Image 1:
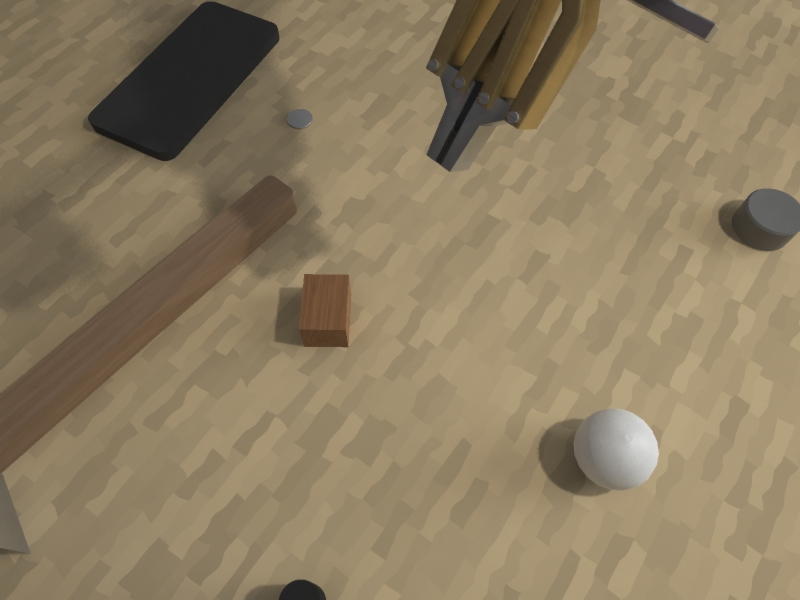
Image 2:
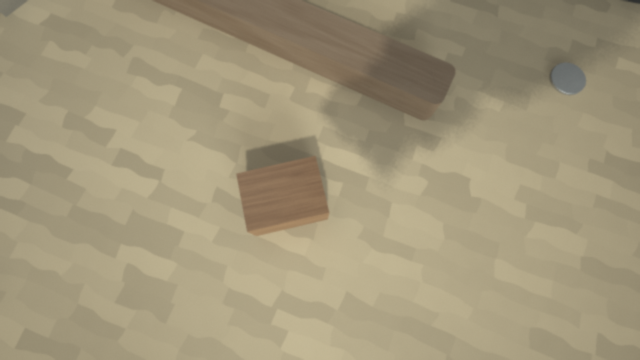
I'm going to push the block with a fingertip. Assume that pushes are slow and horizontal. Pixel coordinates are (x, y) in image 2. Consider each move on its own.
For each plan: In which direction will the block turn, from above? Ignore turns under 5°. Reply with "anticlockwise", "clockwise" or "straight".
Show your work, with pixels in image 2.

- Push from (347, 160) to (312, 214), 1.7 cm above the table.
Center of mass: (284, 197)
Looking along the push, its line passes 1.6 cm left of the center of mass.
Pushing on the left turns it clockwise.
Answer: clockwise

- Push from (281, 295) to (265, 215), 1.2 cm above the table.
Center of mass: (284, 197)
Looking along the push, its line passes 1.1 cm left of the center of mass.
Pushing on the left turns it clockwise.
Answer: clockwise

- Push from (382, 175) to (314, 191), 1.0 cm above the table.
Center of mass: (284, 197)
The line of the push goes through the center of mass.
That leaves almost no lever to turn it.
Answer: straight

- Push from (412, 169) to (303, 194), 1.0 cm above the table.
Center of mass: (284, 197)
The line of the push goes through the center of mass.
That leaves almost no lever to turn it.
Answer: straight
